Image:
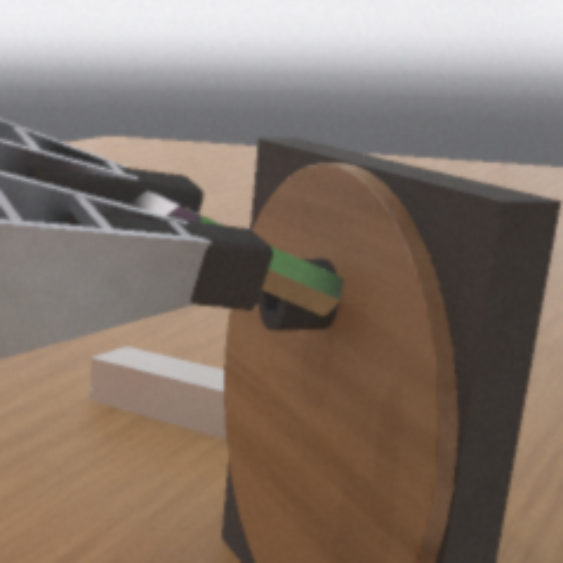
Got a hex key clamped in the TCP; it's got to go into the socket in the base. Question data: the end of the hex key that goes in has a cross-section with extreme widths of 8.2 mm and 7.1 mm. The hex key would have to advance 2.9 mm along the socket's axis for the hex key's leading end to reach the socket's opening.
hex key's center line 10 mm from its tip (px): (282, 274)
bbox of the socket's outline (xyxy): [263, 275, 279, 314]

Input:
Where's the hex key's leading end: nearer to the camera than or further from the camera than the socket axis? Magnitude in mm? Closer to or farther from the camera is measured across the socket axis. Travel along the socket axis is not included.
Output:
32.3 mm nearer

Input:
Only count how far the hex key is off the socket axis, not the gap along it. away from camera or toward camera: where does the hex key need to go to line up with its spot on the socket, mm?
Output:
away from camera, 32.3 mm
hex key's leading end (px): (331, 295)
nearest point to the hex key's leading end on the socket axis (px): (257, 295)

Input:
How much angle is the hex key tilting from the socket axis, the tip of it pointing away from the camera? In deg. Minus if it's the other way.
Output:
6.4
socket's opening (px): (271, 295)
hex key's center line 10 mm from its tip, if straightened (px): (275, 297)

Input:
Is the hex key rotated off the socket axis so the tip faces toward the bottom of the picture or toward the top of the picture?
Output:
down

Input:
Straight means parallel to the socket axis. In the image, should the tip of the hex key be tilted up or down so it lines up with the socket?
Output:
up

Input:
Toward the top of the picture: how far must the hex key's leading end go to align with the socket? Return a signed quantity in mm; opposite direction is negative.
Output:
0.3
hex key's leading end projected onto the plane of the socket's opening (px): (347, 295)
